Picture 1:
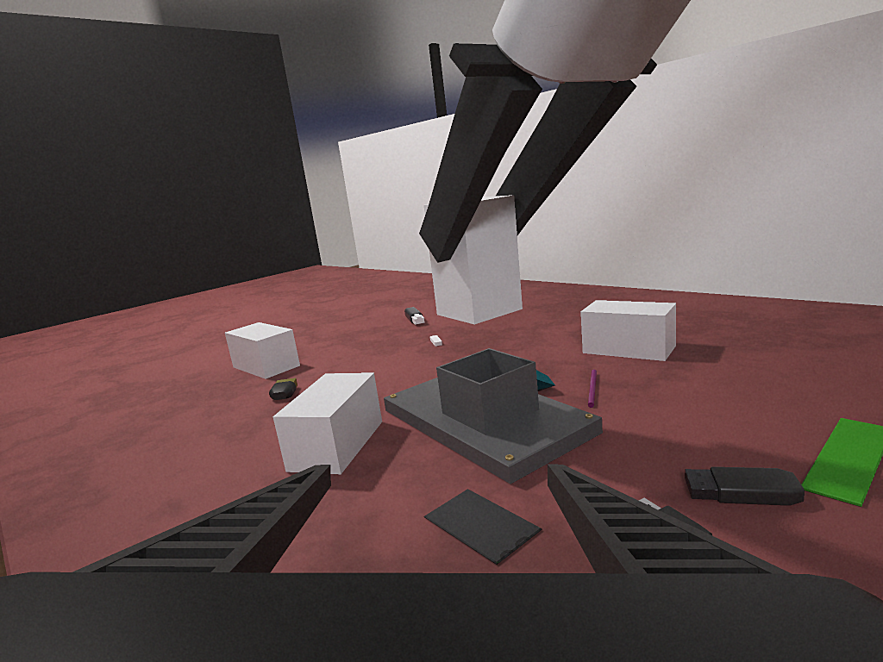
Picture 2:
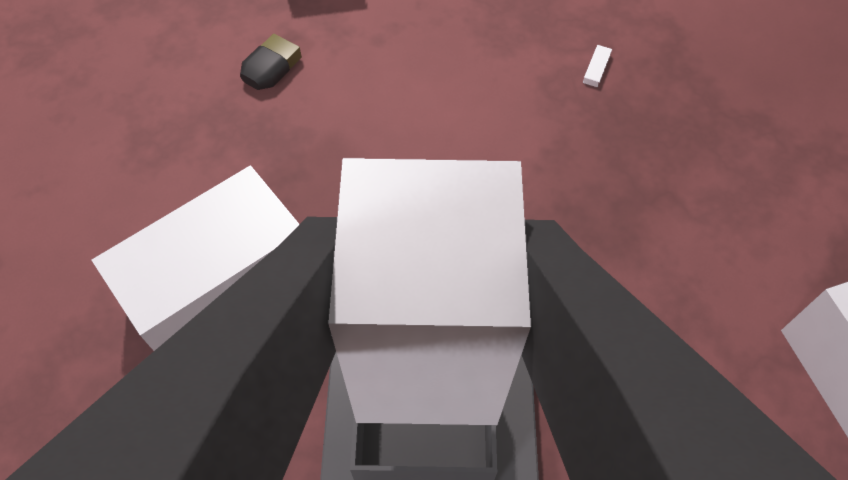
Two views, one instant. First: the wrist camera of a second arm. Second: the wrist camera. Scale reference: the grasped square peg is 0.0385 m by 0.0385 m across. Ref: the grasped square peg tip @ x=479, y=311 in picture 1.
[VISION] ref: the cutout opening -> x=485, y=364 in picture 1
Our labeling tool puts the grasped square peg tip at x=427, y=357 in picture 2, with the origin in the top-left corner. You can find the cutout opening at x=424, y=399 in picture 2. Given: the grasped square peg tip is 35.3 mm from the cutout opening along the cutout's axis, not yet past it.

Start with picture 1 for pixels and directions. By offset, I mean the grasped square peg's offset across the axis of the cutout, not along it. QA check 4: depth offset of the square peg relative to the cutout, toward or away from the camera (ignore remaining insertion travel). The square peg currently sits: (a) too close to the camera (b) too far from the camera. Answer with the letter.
b
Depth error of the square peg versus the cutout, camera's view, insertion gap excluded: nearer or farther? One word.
farther
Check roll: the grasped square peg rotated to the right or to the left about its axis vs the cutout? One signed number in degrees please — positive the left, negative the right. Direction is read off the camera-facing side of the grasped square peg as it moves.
0
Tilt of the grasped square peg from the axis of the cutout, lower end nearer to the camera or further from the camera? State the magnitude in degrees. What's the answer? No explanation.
0°
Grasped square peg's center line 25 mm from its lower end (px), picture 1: x=475, y=273
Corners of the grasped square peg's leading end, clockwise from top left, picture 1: x=437, y=314, x=483, y=301, x=522, y=309, x=474, y=324
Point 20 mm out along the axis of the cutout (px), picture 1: x=481, y=335
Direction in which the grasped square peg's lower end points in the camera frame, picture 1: [0.12, 0.95, 0.29]
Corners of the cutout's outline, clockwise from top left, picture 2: x=362, y=336, x=488, y=338, x=492, y=467, x=354, y=465
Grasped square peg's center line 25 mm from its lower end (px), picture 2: x=428, y=322
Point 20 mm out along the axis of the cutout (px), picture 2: x=424, y=378
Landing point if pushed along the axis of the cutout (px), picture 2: x=426, y=395
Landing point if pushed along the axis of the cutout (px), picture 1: x=484, y=364
